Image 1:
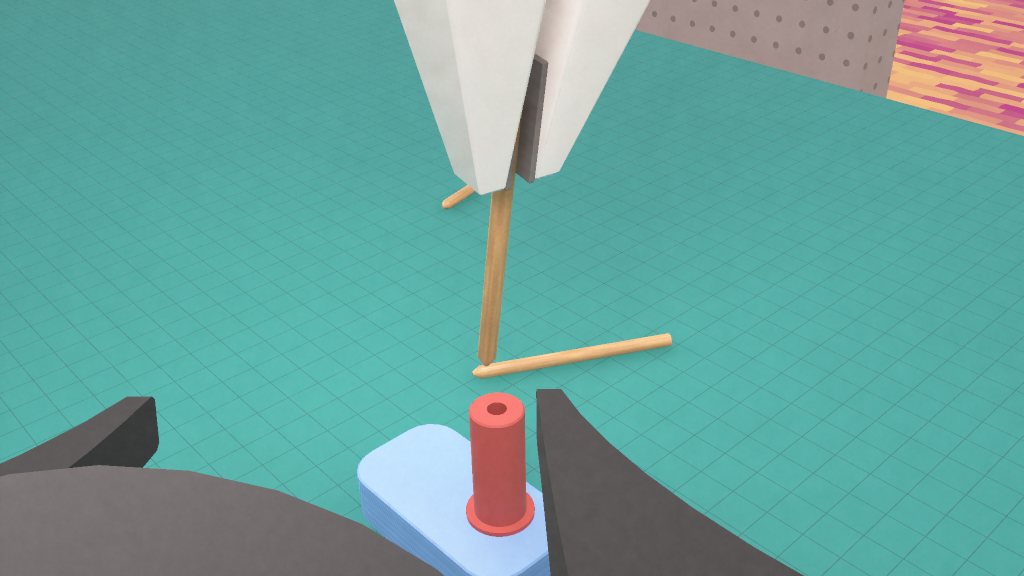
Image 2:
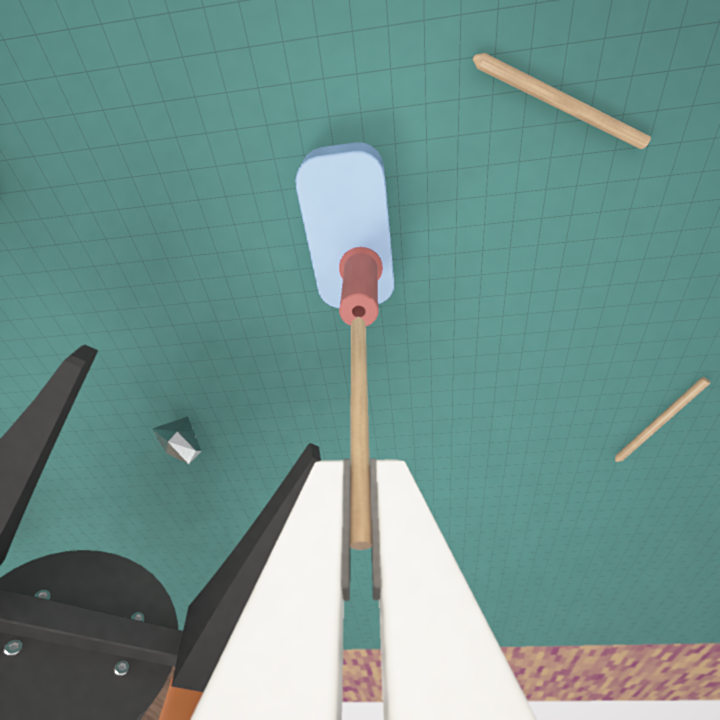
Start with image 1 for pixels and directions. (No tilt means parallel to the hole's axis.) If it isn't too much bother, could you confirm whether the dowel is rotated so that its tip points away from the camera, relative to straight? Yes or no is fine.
Yes
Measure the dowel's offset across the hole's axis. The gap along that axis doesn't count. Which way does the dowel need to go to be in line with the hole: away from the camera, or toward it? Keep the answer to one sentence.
It needs to go toward the camera.
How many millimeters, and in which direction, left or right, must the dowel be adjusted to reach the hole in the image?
2.0 mm, right
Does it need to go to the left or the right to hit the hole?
right
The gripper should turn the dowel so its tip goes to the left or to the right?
So the tip goes to the right.
